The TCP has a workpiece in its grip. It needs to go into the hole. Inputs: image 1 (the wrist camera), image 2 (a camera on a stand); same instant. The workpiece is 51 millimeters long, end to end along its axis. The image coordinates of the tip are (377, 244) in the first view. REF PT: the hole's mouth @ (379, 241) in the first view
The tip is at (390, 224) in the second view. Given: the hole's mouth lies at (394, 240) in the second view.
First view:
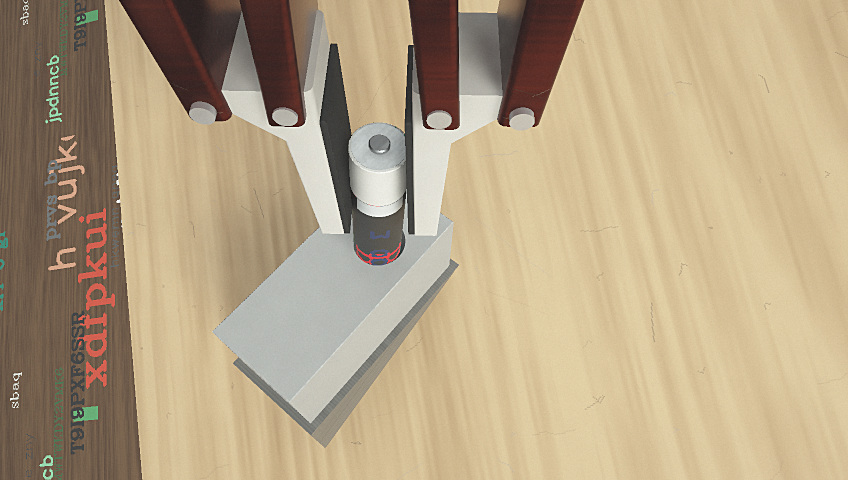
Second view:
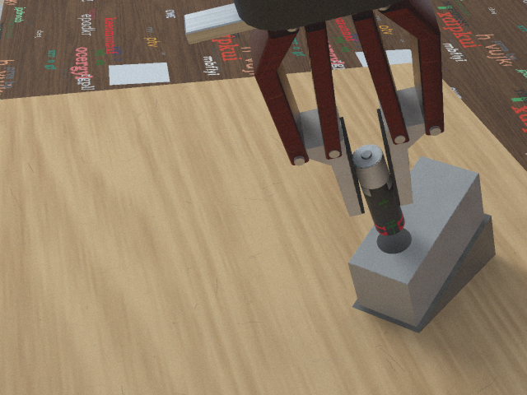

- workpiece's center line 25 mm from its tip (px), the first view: (378, 202)
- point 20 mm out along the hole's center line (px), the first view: (374, 210)
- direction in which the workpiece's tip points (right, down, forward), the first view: [-0.08, 0.46, 0.89]
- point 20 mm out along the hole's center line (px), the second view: (388, 213)
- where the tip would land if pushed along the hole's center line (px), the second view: (392, 233)
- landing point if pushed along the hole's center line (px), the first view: (378, 254)

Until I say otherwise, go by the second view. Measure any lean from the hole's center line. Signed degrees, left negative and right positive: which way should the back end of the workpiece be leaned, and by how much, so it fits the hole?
+4°

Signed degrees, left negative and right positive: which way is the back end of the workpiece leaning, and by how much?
-4°

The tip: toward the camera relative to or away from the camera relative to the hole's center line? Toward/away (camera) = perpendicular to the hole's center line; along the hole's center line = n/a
away

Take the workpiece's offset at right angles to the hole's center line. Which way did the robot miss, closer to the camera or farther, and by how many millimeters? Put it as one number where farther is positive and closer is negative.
+5 mm

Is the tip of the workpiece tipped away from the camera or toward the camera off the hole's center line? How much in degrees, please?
1° away

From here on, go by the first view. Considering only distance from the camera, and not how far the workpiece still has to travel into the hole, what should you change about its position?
Move it farther from the camera
